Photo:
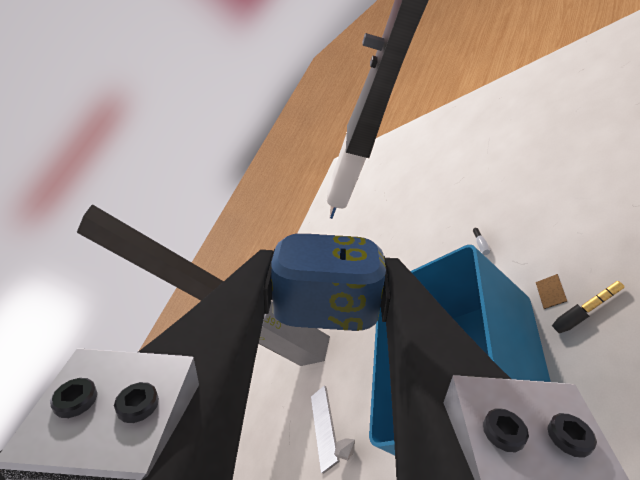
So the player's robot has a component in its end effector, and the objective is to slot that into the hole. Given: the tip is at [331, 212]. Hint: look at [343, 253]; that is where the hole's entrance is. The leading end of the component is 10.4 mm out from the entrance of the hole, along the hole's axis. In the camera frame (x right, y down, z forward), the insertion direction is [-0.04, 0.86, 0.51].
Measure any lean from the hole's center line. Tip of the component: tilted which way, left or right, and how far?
13° to the left

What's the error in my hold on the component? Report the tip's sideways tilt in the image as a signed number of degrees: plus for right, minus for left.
-13°

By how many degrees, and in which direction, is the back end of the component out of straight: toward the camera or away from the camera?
17°, toward the camera

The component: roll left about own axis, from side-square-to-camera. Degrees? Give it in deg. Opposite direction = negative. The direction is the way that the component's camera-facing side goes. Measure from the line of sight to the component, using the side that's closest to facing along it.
-11
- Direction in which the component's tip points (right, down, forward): [-0.24, 0.64, 0.73]
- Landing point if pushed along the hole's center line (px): [329, 249]
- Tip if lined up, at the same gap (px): [346, 216]
